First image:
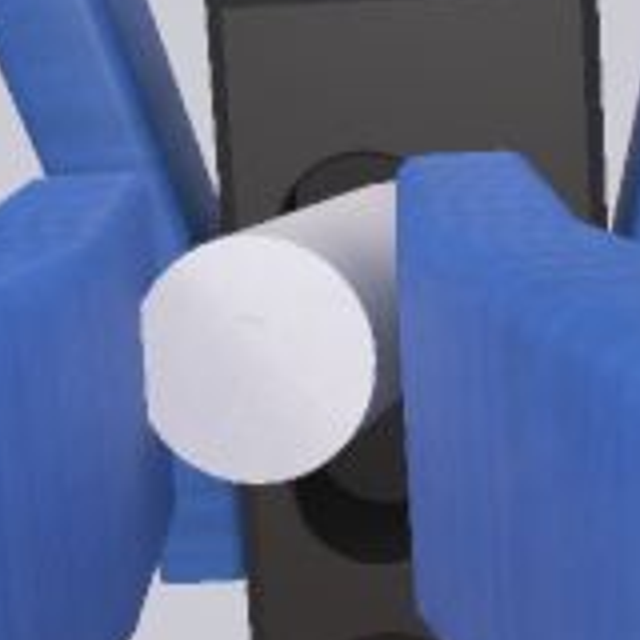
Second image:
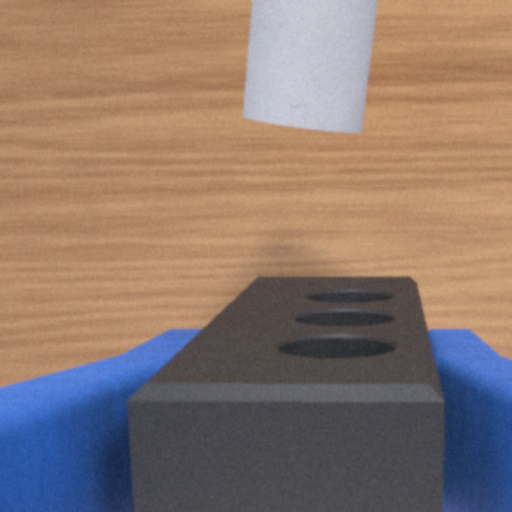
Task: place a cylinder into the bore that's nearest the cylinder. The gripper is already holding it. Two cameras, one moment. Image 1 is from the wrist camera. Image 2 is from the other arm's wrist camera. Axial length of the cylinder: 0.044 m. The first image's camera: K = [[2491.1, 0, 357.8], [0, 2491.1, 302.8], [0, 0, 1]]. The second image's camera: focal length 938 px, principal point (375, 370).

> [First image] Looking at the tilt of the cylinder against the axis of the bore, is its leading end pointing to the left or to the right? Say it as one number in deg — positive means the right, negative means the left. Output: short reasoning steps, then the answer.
Leading end at (394, 277)
30 mm back along its center line: (307, 327)
If it were straight, that would be at (374, 367)
The difference has a component of 67.8 px to the left
At about 16.75 px/mm, that's 67.8 / 16.75 = 4.0 mm
Its back end leans asin(4.0 / 30) = 8° that way, so its leading end points to the right
Answer: 8

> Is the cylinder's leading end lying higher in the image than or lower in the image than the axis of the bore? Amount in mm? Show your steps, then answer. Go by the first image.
Leading end at (394, 277), bore at (364, 242)
Gap along the axis ≈ 26.0 mm
Pushed straight in, it lands at (406, 219)
Its miss has a component of 23.2 px toward the top of the picture
Scale that way ≈ 12.08 px/mm
Offset = 23.2 / 12.08 = 1.9 mm
Answer: higher, 1.9 mm

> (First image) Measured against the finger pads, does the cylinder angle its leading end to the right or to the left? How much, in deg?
right, 9°

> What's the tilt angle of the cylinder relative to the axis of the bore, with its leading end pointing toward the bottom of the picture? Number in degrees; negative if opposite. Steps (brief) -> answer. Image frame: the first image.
Leading end at (394, 277)
30 mm back along its center line: (307, 327)
If it were straight, that would be at (374, 367)
The difference has a component of 38.0 px toward the top of the picture
At about 16.42 px/mm, that's 38.0 / 16.42 = 2.3 mm
Its back end leans asin(2.3 / 30) = 4° that way, so its leading end points toward the bottom of the picture
Answer: 4
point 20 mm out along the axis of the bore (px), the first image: (350, 287)
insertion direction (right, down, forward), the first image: [0.05, -0.19, 0.98]
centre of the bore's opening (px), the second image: (336, 345)
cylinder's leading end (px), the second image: (302, 123)
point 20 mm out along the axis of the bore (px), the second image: (335, 177)
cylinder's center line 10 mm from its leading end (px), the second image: (312, 31)
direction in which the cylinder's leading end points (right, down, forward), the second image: [-0.13, 0.94, 0.31]
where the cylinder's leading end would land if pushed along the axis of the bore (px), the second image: (306, 348)
